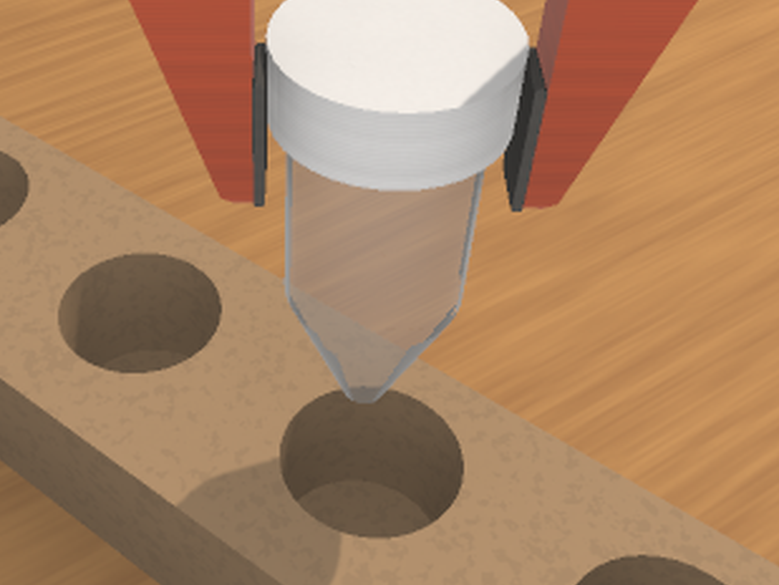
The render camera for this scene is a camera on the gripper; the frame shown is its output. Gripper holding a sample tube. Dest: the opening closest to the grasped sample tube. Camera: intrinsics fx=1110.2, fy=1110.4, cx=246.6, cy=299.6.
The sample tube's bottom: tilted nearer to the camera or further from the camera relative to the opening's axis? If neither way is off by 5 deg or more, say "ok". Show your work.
If it were straight, the sample tube would be seen about 39° from end-on
It's seen about 40° from end-on
Its top leans 40 - 39 = 1° further from the camera, so its bottom points nearer to the camera
Final answer: ok
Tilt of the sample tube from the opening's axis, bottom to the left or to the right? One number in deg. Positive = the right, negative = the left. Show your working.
Bottom at [363, 387]
50 mm back along its center line: [392, 82]
If it were straight, that would be at [399, 88]
The difference has a component of 7.8 px to the left
At about 9.52 px/mm, that's 7.8 / 9.52 = 0.8 mm
Its top leans asin(0.8 / 50) = 1° that way, so its bottom points to the right
Final answer: 1
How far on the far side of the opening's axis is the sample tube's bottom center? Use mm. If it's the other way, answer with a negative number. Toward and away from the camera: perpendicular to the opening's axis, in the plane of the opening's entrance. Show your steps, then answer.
Bottom at [363, 387], opening at [371, 458]
Gap along the axis ≈ 9.1 mm
Pushed straight in, it lands at [358, 427]
Its miss has a component of 28.5 px further from the camera
Scale that way ≈ 5.69 px/mm
Offset = 28.5 / 5.69 = 5.0 mm
Final answer: 5.0
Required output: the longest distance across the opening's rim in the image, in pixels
185
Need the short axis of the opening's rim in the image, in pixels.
150
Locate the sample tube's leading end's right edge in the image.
[383, 390]
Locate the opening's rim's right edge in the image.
[463, 471]
